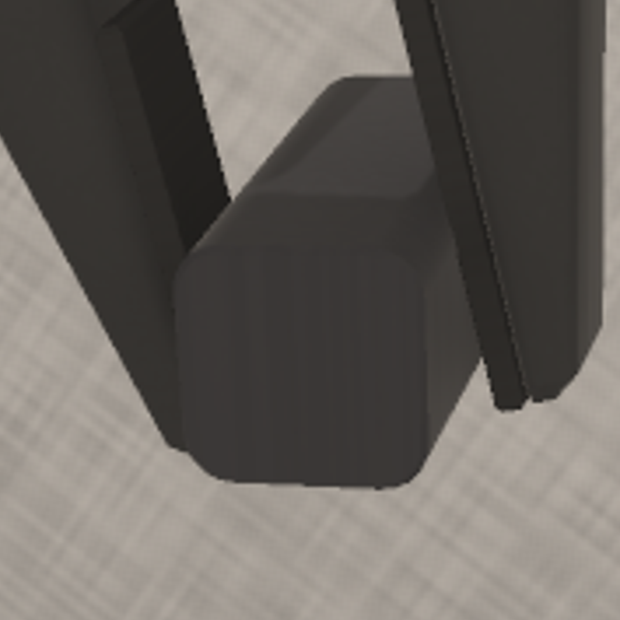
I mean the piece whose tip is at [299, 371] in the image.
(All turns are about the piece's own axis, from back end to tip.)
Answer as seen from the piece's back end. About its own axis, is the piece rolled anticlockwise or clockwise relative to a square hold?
Anticlockwise

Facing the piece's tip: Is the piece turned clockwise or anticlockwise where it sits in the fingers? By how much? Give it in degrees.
13° clockwise

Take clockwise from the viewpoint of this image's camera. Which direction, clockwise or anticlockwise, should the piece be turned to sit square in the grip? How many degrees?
13° anticlockwise

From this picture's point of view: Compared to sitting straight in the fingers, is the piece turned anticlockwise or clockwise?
Clockwise
